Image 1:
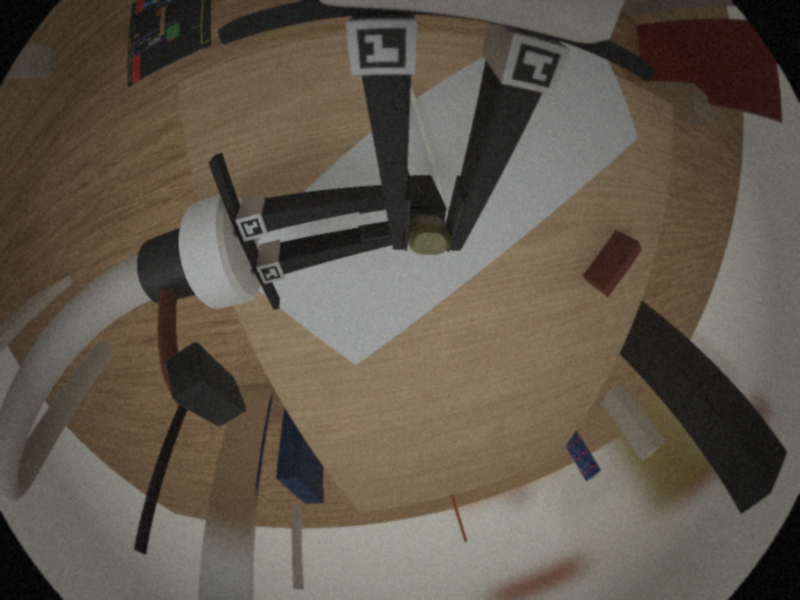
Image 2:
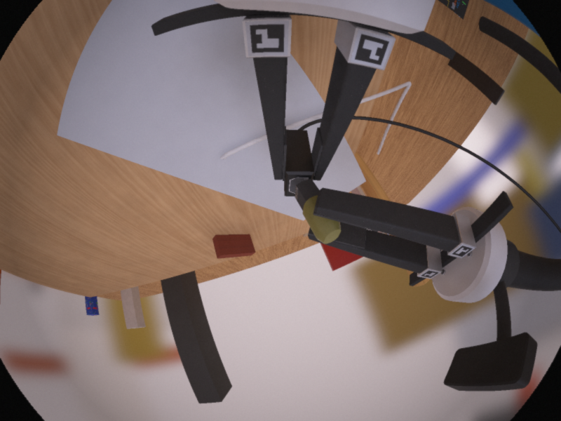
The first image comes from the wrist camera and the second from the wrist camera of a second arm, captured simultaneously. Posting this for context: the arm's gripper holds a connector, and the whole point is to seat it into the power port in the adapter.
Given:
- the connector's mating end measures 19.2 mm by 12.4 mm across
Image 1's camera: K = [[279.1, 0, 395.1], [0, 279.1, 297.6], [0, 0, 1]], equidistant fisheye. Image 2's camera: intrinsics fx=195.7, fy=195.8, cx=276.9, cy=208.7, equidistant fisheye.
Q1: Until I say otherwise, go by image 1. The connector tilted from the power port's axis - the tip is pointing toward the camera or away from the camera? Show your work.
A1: If it were straight, the connector would be seen about 37° from end-on
It's seen about 15° from end-on
Its back end leans 37 - 15 = 22° toward the camera, so its tip points away from the camera
So: Away
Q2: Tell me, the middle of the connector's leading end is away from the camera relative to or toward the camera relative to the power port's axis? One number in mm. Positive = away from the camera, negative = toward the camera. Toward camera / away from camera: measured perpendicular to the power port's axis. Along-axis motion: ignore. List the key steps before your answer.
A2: Image 1: tip at (423, 222), power port at (422, 223)
Image 2: tip at (302, 189), power port at (298, 185)
Let g be the gap along the axis, d the offset away from image 1's camera, and s the offset to the right in image 1
s ≈ 0.9 mm
In image 1 it looks -0.4 mm out along the axis: 0.6 g + 0.8 d = -0.4
In image 2 it looks 3.2 mm across the axis (right is positive): -0.99 d + 0.17 s = 3.2
Solving: g = 3.4 mm, d = -3.1 mm
So: -3.1
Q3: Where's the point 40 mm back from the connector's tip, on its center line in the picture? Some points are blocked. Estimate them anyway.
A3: (429, 240)
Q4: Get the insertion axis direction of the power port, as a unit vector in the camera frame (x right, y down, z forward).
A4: [-0.11, -0.77, 0.63]
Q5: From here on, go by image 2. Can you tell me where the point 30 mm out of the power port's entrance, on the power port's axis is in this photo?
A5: (300, 219)
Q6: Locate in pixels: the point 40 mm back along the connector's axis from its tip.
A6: (328, 230)
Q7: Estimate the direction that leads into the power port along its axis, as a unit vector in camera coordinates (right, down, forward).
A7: [0.00, -0.86, 0.52]
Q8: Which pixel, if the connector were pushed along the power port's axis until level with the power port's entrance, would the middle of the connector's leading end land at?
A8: (302, 185)
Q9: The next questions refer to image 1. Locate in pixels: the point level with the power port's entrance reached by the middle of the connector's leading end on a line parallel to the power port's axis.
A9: (422, 219)
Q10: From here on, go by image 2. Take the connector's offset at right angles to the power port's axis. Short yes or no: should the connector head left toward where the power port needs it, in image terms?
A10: Yes
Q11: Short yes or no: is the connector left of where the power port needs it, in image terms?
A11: No
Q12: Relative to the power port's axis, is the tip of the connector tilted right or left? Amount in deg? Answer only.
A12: Left, 22 degrees
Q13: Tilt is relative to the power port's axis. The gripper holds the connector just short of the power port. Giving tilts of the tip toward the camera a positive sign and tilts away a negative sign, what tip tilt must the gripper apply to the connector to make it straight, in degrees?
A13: +4°
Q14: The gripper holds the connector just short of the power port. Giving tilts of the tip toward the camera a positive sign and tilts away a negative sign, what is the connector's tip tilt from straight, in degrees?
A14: -4°
